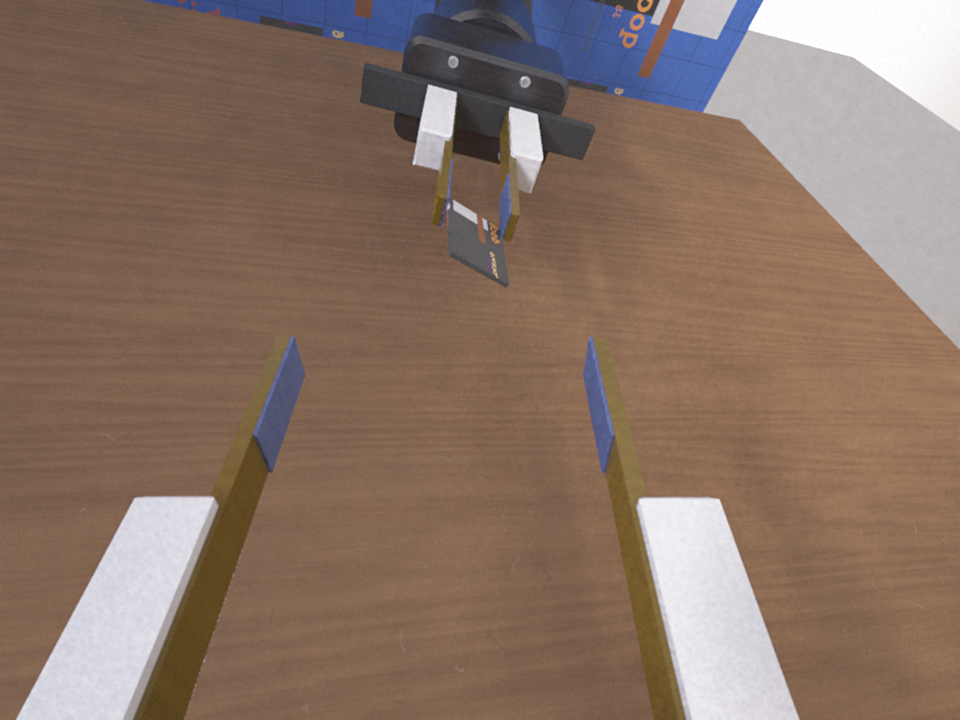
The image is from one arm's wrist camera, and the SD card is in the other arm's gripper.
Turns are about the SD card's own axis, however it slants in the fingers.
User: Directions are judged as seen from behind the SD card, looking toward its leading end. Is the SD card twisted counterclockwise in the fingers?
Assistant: Yes

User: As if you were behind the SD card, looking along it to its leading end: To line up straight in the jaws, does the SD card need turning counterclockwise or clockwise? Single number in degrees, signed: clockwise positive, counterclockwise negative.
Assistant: 23.5

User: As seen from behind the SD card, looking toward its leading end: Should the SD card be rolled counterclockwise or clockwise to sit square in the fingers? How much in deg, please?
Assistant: 23.5 degrees clockwise
